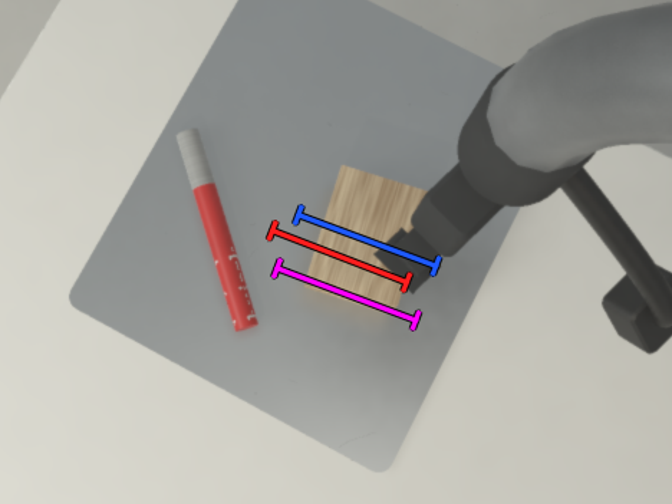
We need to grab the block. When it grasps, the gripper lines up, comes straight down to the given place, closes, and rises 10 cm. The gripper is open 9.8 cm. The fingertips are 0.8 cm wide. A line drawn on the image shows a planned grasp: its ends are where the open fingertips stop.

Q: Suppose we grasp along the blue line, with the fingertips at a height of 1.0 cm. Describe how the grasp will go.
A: It's held firmly, and lifts cleanly.
